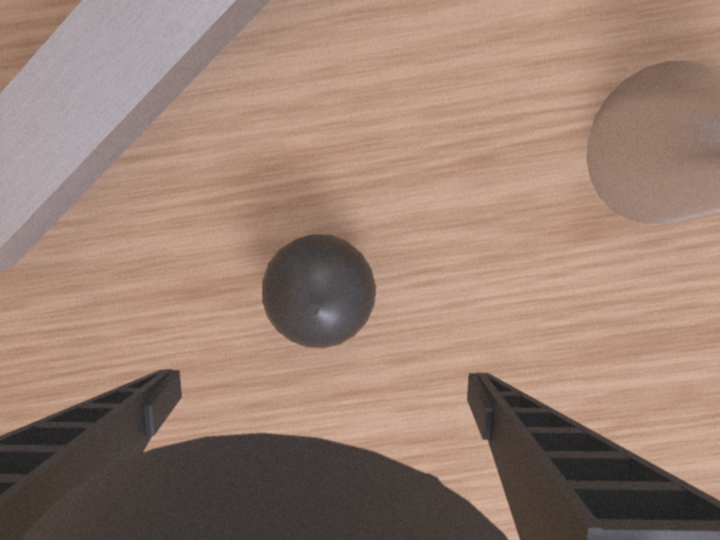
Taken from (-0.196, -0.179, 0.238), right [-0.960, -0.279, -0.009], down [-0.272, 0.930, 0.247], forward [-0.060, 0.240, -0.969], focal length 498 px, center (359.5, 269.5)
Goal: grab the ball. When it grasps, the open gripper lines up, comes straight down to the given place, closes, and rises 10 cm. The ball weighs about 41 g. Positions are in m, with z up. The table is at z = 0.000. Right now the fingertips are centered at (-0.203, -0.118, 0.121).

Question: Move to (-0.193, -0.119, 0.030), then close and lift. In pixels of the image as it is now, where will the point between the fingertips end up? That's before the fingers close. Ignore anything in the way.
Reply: (318, 278)

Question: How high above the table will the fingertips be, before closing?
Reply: 0.030 m

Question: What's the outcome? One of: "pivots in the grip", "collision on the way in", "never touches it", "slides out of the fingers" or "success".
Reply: success

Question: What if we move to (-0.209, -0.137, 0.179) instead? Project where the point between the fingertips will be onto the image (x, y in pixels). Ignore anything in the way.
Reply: (367, 471)
